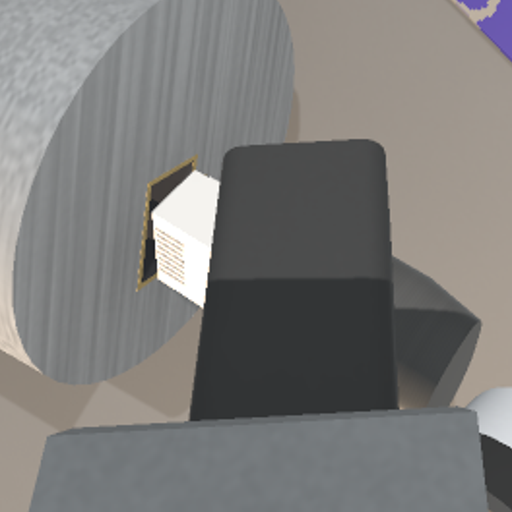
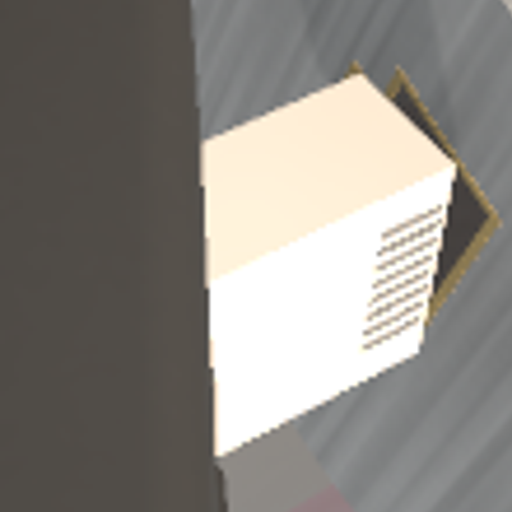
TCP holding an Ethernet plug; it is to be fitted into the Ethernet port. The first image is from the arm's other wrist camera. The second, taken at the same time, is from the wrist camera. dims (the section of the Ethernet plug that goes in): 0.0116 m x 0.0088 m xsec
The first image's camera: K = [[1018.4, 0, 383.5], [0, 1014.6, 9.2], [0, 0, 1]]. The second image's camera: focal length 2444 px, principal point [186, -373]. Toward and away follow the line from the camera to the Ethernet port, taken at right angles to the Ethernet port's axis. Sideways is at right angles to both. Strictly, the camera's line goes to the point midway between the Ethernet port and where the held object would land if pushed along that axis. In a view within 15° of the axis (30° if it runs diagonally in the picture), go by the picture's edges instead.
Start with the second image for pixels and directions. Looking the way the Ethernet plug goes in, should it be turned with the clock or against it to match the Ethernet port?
With it

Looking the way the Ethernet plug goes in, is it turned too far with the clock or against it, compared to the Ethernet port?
Against it

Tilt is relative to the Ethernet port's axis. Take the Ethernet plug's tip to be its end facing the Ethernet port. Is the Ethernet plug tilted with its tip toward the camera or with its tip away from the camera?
It's tilted 7° with its tip away from the camera.

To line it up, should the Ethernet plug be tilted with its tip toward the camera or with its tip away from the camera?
Tilt it 7° with its tip toward the camera.

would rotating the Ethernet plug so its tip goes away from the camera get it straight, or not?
no
